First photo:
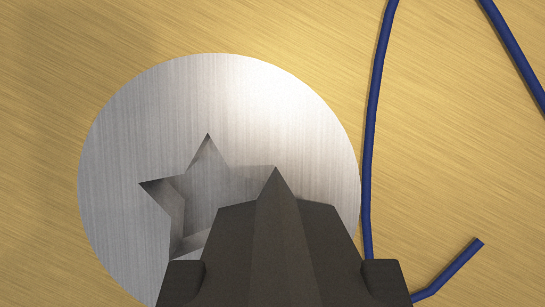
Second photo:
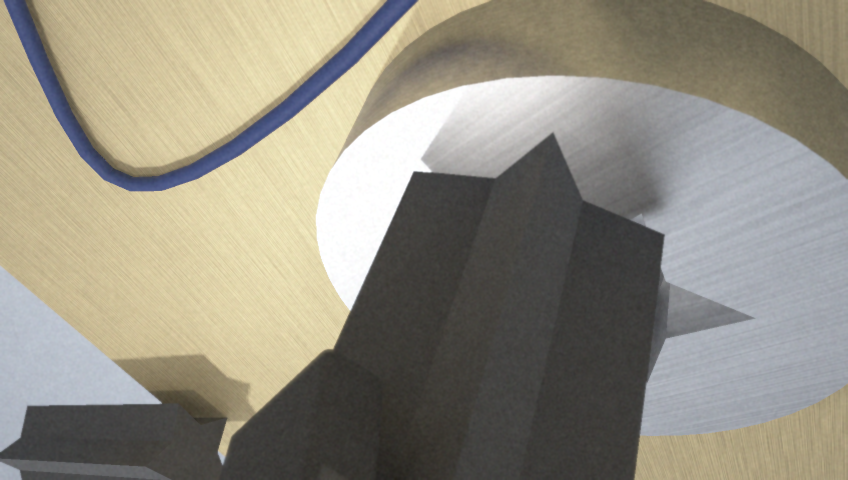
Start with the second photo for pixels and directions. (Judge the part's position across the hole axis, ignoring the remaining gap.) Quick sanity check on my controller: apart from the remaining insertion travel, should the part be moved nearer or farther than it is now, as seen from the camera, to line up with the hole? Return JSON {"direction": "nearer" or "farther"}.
{"direction": "farther"}
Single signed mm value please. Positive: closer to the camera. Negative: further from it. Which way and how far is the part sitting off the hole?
20.1
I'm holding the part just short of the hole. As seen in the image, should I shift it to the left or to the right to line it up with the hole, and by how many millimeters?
To the right, 13.8 mm
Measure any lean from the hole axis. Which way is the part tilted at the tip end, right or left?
Right
